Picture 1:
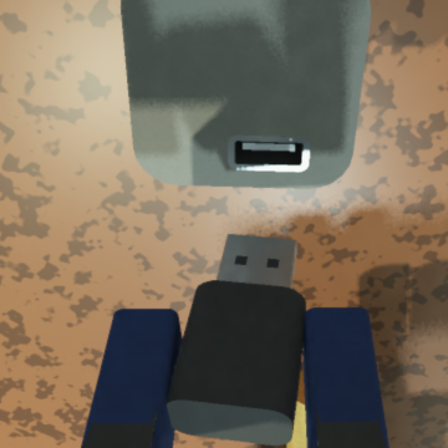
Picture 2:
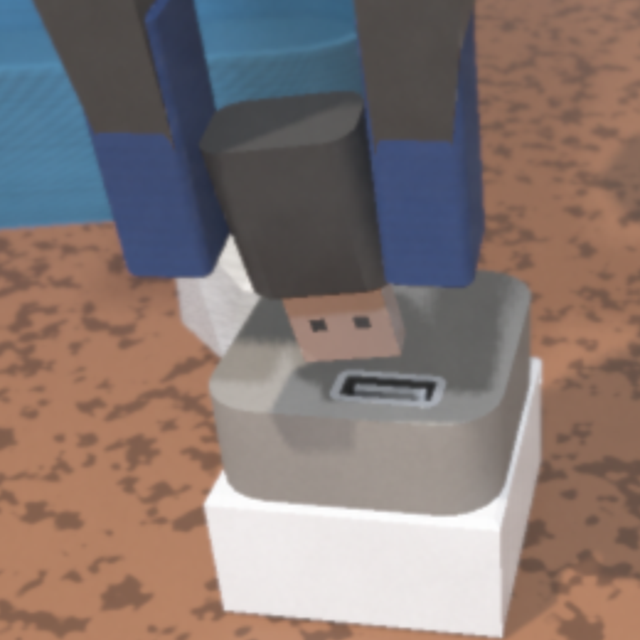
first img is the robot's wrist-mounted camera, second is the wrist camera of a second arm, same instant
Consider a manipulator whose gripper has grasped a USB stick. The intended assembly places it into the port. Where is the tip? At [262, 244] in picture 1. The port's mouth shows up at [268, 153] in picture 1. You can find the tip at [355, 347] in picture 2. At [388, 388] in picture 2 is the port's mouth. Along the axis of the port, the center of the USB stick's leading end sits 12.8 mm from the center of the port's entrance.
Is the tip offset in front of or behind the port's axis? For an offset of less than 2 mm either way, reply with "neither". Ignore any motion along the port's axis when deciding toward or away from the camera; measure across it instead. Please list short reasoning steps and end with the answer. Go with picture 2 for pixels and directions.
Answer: Picture 2: tip at [355, 347], port at [388, 388]
Picture 1: tip at [262, 244], port at [268, 153]
Let g be the gap along the axis, d the offset away from picture 2's camera, and s the offset to the right in picture 2
s ≈ -3.7 mm
In picture 2 it looks 5.2 mm out along the axis: 0.84 g + 0.55 d + 0.01 s = 5.2
In picture 1 it looks 15.7 mm out along the axis: 0.52 g - 0.83 d - 0.21 s = 15.7
Solving: g = 12.8 mm, d = -10.0 mm
=> In front
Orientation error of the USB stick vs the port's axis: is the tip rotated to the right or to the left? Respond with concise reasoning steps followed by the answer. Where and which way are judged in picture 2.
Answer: Tip at [355, 347]
30 mm back along its center line: [285, 133]
If it were straight, that would be at [333, 110]
The difference has a component of 48.8 px to the left
At about 9.52 px/mm, that's 48.8 / 9.52 = 5.1 mm
Its rear end leans asin(5.1 / 30) = 10° that way, so its tip points to the right
=> Right
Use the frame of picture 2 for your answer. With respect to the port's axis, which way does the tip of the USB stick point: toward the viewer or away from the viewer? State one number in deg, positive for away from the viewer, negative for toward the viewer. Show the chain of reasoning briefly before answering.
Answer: If it were straight, the USB stick would be seen about 59° from end-on
It's seen about 52° from end-on
Its rear end leans 59 - 52 = 7° toward the viewer, so its tip points away from the viewer
=> 7
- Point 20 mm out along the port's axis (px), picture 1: [268, 221]
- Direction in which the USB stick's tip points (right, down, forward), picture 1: [0.12, -0.65, 0.75]
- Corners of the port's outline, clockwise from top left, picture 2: [347, 374], [438, 381], [430, 402], [337, 395]
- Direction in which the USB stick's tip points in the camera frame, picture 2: [0.16, 0.71, 0.68]
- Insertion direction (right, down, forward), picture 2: [0.01, 0.82, 0.57]
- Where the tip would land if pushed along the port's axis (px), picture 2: [363, 434]
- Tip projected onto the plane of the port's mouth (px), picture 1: [262, 200]
